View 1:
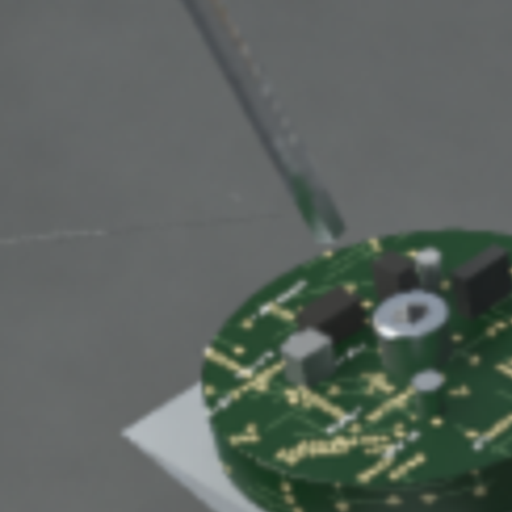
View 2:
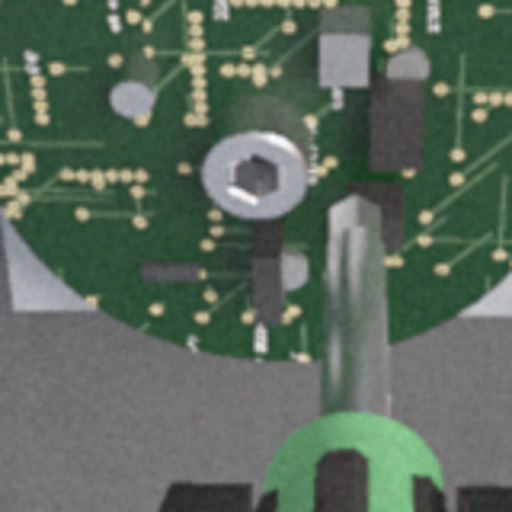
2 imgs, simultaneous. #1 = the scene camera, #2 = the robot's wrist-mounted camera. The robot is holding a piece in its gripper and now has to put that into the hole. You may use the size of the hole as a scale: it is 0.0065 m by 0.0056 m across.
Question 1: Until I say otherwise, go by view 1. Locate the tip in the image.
(330, 232)
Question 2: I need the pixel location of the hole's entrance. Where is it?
(410, 312)
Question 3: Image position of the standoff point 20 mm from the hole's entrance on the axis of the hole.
(391, 206)
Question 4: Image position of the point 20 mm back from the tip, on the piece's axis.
(282, 143)
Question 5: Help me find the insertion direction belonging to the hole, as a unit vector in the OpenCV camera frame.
[0.14, 0.69, 0.71]
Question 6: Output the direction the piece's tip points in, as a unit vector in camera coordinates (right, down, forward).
[0.34, 0.50, 0.80]
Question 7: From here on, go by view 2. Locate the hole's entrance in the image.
(255, 178)
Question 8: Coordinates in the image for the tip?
(356, 219)
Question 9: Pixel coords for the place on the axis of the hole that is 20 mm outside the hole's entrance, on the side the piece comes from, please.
(246, 289)
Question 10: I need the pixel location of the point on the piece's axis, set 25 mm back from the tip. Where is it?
(355, 312)
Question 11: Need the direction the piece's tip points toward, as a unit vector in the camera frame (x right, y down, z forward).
[0.01, -0.35, 0.93]
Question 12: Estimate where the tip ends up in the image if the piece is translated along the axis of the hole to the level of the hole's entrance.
(356, 149)
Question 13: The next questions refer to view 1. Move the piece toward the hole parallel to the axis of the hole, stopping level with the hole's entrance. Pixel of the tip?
(344, 301)
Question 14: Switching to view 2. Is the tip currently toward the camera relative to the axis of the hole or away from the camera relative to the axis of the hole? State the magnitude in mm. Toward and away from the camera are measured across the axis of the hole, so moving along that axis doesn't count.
5 mm toward
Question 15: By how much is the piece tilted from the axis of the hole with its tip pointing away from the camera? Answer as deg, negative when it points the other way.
17
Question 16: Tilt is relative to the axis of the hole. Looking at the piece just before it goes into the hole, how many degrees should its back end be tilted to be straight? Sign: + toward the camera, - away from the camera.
-17°
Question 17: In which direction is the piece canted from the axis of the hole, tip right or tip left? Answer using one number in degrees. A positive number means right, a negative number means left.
1
